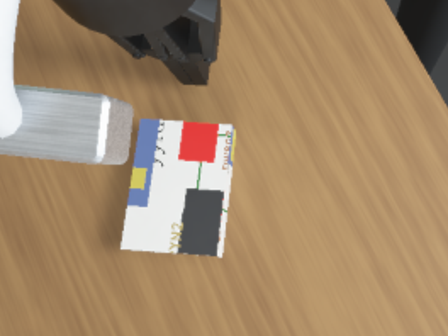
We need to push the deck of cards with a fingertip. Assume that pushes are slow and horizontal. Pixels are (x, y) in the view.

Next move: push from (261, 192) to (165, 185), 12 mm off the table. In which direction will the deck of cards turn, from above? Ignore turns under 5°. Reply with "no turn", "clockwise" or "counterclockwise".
no turn
